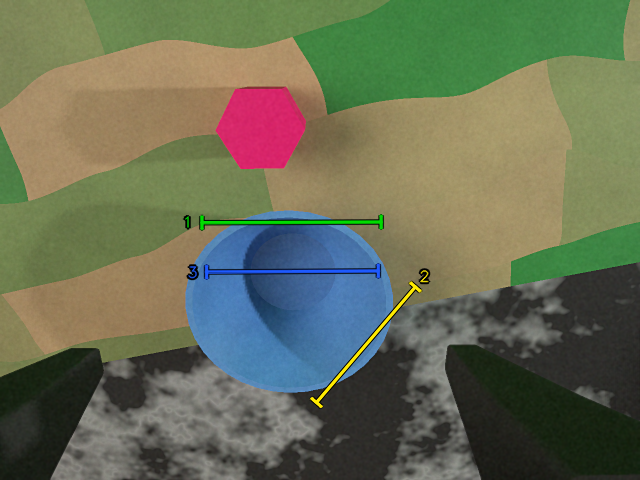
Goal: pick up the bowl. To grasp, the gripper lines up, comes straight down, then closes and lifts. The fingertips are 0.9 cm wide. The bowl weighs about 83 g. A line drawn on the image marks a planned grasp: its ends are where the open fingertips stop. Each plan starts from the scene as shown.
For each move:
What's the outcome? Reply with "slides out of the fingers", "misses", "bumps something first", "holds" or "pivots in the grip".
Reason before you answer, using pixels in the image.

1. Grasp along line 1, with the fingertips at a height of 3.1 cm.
Open fingertips: [201, 222] and [381, 222]
Way in: clear.
The fingers overlap it by 1.6 cm from their tips.
They meet a corner or a slope.
That's too steep for friction to hold.
Answer: slides out of the fingers

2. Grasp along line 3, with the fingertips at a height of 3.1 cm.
Open fingertips: [206, 271] and [378, 270]
Way in: a finger hits the bowl at [190, 291].
Answer: bumps something first
